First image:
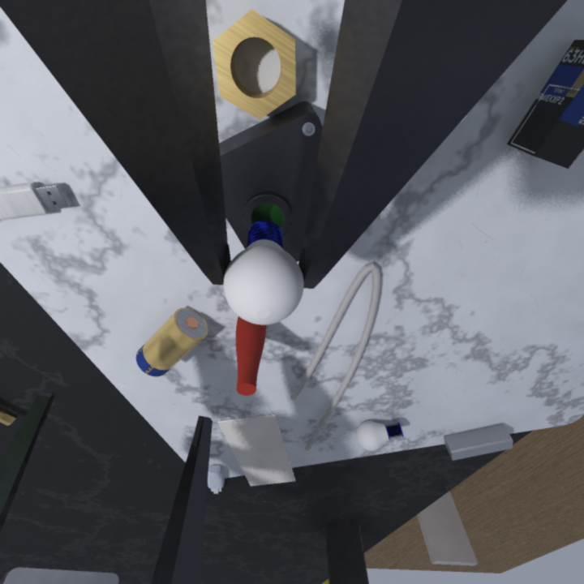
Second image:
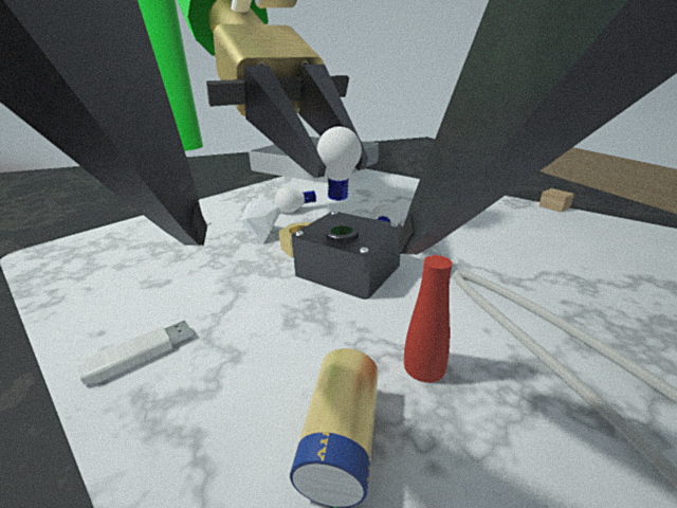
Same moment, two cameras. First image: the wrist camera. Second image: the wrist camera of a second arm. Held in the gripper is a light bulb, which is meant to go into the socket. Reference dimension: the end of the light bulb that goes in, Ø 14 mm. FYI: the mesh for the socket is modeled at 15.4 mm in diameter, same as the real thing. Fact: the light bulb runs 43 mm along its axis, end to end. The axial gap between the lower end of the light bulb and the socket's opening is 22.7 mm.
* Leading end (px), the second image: [337, 196]
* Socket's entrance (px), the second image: [342, 230]
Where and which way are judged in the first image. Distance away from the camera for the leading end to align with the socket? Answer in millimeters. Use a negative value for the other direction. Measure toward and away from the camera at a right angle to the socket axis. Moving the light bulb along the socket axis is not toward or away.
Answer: 3.6
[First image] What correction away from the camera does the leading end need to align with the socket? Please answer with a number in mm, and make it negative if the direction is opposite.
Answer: 3.6
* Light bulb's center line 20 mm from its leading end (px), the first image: [264, 265]
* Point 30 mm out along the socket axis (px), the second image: [341, 187]
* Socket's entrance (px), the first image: [267, 218]
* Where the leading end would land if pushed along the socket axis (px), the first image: [266, 211]
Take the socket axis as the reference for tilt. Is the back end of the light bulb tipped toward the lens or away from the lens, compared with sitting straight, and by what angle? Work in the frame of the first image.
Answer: Away from the lens, 6°
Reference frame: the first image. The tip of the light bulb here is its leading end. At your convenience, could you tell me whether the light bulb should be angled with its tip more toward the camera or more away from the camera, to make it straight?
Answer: Away
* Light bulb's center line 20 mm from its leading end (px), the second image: [338, 167]
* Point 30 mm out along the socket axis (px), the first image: [266, 251]
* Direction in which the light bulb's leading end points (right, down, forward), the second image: [-0.03, 0.84, 0.55]
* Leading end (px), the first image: [265, 234]
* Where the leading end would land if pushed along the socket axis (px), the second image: [338, 228]
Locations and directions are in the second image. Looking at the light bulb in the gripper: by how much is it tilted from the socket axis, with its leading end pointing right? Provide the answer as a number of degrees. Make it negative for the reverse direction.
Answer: -3
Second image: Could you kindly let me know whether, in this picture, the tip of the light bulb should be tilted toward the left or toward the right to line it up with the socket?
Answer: The tip should be tilted toward the right.
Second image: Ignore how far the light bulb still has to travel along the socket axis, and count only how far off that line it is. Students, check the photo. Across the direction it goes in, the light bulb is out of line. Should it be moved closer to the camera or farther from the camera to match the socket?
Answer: Closer
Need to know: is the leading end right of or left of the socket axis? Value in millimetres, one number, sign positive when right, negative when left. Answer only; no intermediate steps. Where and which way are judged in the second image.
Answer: -2.4
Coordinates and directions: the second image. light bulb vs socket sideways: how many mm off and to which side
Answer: 2.4 mm, left
